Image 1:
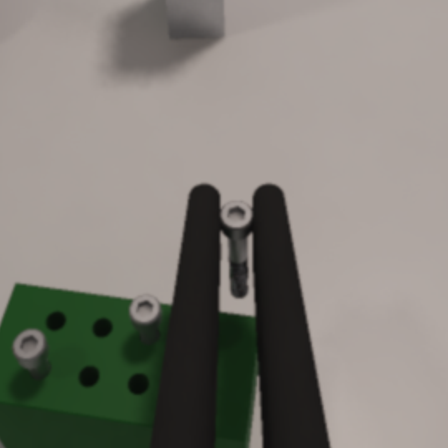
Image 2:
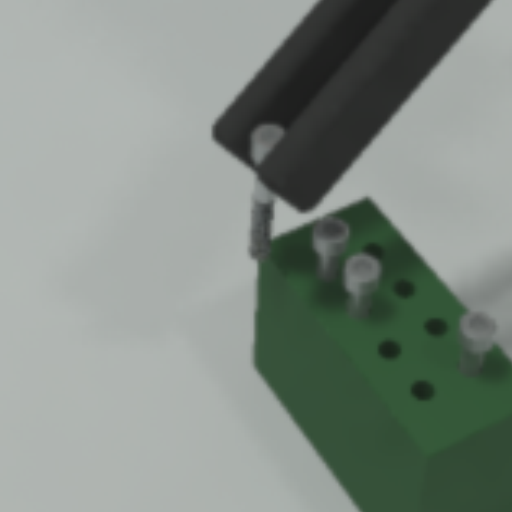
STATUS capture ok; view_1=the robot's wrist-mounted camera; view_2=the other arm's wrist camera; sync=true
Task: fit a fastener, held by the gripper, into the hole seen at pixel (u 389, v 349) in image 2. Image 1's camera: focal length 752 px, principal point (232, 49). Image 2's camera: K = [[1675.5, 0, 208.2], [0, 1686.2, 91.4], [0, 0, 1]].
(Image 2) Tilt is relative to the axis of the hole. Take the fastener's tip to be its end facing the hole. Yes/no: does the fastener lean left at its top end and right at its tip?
no
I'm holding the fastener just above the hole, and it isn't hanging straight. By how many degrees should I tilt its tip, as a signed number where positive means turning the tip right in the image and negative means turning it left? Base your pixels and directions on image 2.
1.7°
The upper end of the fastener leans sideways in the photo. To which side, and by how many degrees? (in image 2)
Right, 1.7°
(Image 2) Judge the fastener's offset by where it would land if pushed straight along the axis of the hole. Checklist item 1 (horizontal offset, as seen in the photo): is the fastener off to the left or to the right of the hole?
Left
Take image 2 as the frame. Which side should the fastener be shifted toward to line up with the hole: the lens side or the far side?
the lens side
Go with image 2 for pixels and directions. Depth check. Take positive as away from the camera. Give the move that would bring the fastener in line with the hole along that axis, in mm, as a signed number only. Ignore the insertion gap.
-15.5
